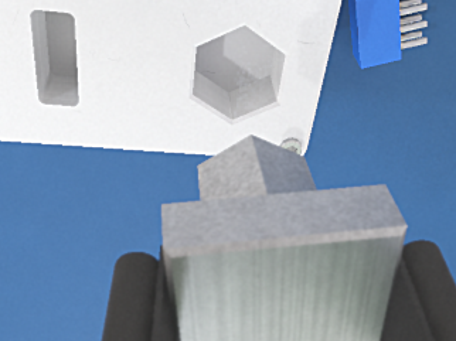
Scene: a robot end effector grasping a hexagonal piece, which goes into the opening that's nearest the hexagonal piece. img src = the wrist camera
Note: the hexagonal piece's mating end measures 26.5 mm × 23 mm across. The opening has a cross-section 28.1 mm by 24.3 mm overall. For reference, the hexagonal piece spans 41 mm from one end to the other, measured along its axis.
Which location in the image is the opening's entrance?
(238, 76)
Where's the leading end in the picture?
(251, 184)
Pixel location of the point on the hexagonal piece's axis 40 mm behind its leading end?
(283, 321)
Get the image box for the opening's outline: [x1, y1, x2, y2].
[192, 29, 285, 119]
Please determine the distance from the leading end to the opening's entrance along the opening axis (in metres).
0.046 m
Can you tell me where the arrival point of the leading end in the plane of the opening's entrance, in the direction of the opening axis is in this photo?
(236, 90)
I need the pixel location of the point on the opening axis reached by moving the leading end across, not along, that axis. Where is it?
(253, 168)
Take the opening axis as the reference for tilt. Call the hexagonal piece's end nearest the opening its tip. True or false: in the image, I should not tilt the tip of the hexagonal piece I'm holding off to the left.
True
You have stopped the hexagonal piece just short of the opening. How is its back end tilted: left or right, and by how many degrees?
Right, 3°
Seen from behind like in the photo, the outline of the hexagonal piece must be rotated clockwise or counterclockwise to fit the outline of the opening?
clockwise
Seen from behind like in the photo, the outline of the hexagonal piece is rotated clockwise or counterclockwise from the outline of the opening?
counterclockwise
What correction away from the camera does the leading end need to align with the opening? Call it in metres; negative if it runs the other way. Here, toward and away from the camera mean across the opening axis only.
-0.004
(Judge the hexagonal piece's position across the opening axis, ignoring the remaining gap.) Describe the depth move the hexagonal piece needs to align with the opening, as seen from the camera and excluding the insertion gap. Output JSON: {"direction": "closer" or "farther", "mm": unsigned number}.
{"direction": "closer", "mm": 4}
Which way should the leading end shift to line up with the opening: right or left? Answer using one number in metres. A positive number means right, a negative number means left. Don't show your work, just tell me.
0.001
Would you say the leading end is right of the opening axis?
No
